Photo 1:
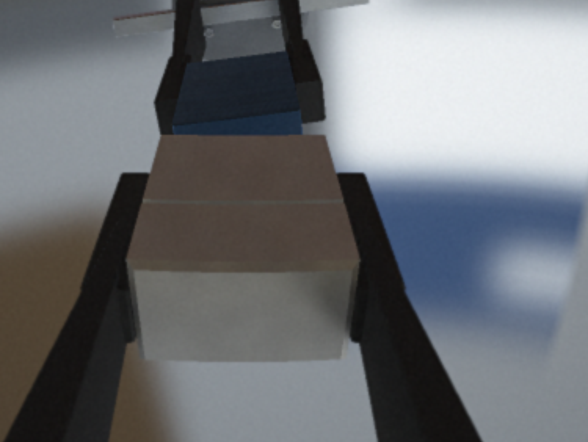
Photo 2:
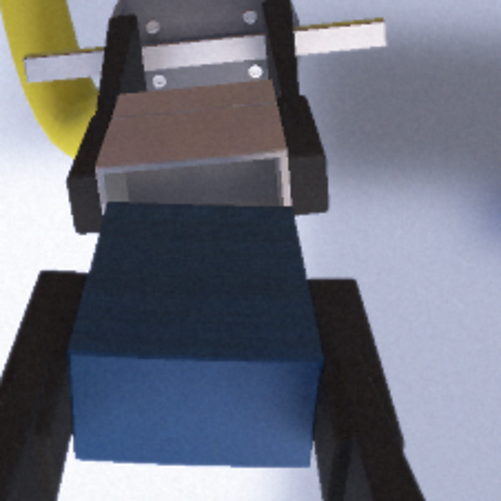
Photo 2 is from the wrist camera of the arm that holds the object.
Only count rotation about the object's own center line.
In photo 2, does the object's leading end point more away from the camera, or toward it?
Away
